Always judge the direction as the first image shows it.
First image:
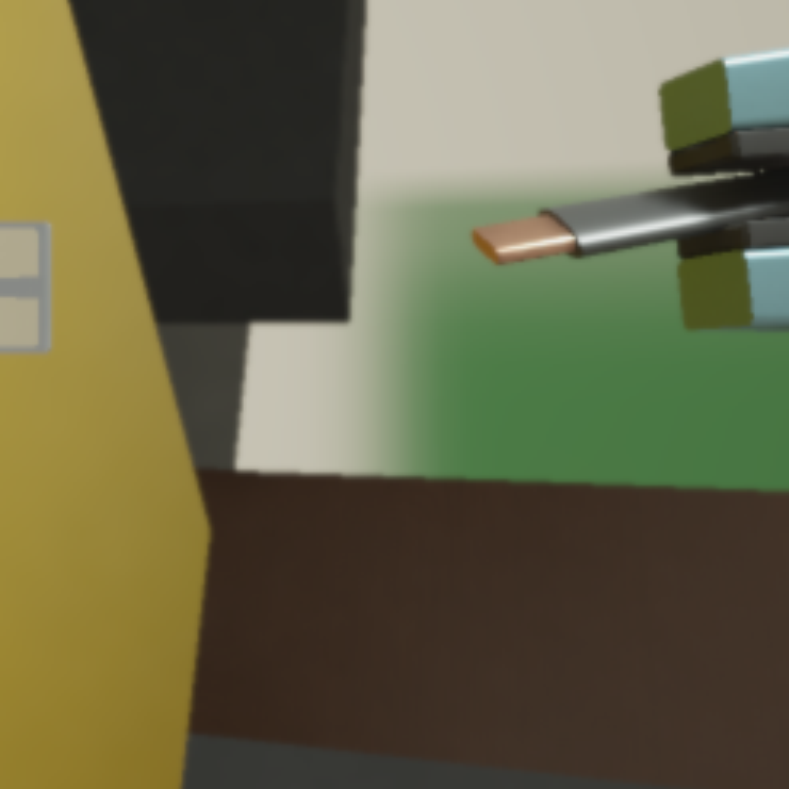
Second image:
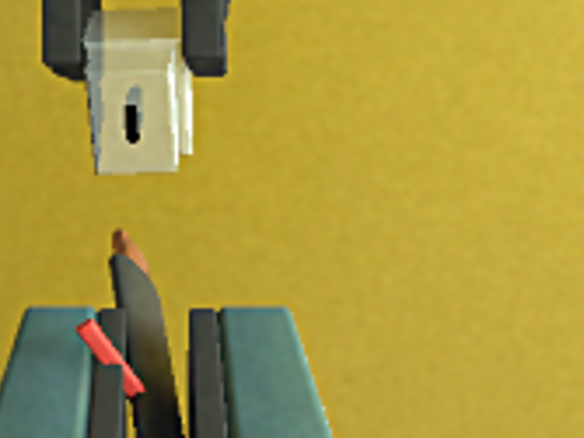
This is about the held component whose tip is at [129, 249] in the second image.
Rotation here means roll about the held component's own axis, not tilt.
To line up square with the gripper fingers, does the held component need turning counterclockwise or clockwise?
Counterclockwise
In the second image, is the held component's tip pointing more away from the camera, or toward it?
Away
